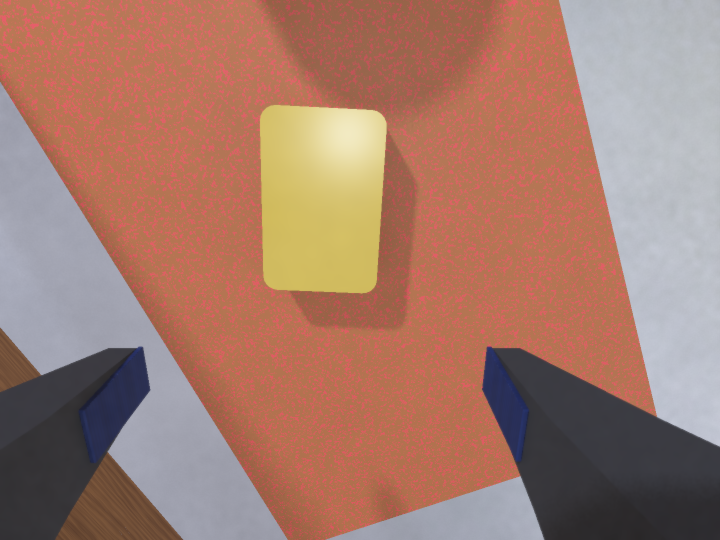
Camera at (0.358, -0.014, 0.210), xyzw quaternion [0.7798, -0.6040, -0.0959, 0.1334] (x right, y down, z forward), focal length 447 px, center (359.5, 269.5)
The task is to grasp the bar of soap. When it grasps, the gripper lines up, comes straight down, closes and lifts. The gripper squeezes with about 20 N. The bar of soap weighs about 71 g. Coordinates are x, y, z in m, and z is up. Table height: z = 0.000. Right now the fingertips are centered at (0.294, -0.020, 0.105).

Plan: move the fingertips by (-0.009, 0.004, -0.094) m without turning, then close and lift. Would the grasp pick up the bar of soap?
Yes.

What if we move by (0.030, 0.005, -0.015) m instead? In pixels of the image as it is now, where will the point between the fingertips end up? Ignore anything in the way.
(326, 243)

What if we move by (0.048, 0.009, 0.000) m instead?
(322, 183)

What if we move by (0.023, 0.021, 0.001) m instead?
(252, 272)

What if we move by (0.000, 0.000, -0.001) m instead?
(315, 366)
